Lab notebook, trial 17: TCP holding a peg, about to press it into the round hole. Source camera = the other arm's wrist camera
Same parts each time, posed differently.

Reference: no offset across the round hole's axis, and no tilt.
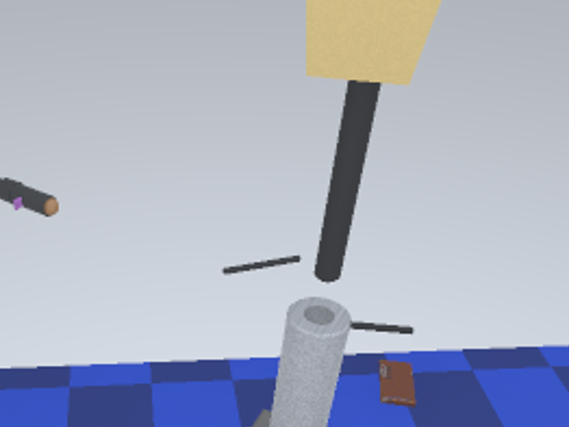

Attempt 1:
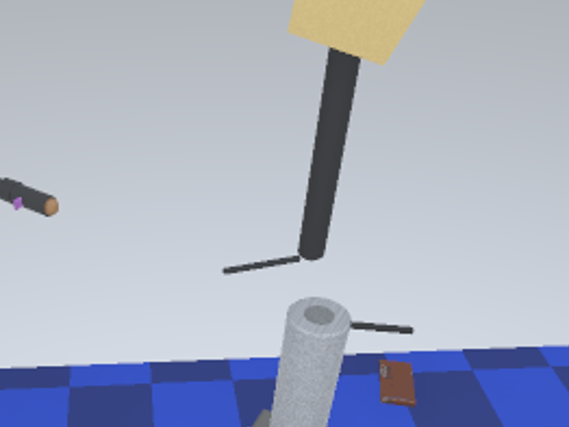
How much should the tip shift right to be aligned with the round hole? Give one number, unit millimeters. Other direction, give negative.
+3.2
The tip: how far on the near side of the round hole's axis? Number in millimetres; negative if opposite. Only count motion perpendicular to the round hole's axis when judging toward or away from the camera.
-0.2
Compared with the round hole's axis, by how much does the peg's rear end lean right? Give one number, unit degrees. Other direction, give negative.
0.0
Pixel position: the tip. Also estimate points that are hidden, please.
(310, 255)
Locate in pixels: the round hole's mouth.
(319, 314)
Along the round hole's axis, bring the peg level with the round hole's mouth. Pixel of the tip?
(301, 311)

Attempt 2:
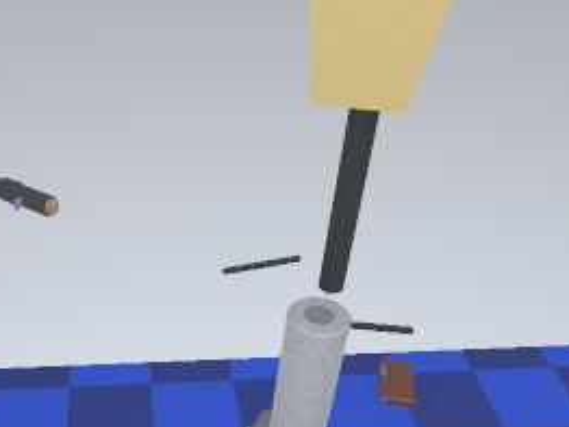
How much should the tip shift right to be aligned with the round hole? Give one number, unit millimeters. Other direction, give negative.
-1.0
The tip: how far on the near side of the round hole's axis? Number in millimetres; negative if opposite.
-3.8
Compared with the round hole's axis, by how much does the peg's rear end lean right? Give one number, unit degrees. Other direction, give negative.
-0.5
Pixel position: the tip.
(330, 289)
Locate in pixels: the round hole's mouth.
(319, 314)
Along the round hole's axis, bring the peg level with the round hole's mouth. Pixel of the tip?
(327, 302)

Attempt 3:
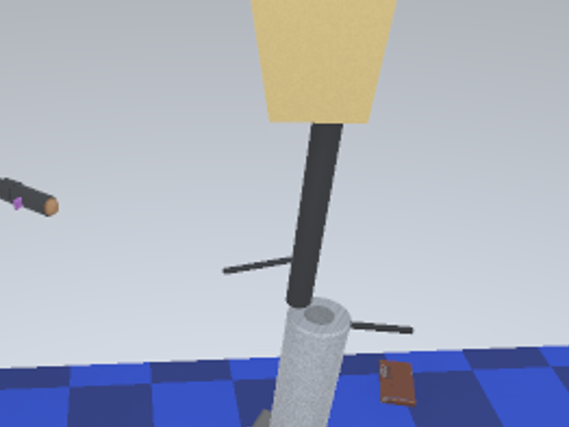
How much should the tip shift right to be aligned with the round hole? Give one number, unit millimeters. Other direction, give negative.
+3.8
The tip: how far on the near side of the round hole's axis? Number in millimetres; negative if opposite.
+1.6
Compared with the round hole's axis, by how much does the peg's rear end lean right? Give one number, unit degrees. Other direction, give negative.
-0.1
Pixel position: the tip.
(298, 303)
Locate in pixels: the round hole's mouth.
(319, 314)
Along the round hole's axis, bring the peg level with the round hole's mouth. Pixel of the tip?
(295, 316)

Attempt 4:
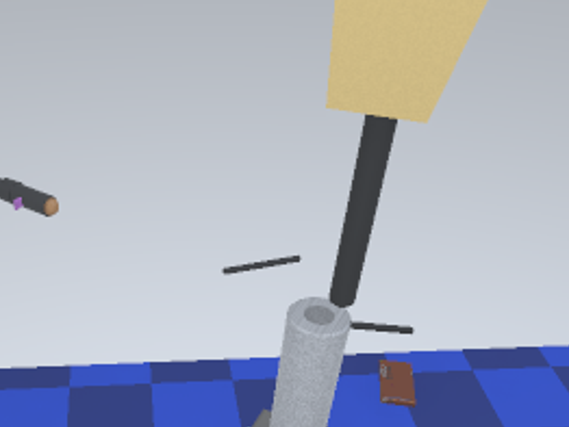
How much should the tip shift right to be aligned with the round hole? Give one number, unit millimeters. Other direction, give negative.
-3.1
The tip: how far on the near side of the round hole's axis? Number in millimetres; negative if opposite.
+1.4
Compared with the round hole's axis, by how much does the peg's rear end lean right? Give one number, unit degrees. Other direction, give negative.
0.0
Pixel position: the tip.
(341, 302)
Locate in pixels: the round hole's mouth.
(319, 314)
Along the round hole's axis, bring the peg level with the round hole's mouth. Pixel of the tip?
(336, 323)
